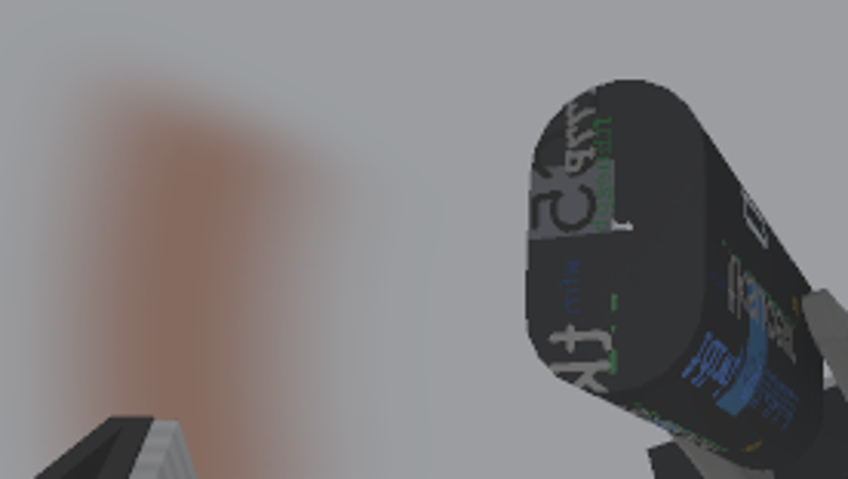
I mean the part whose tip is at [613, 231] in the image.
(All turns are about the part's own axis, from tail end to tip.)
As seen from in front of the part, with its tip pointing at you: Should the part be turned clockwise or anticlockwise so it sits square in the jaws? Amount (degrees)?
anticlockwise, 17°
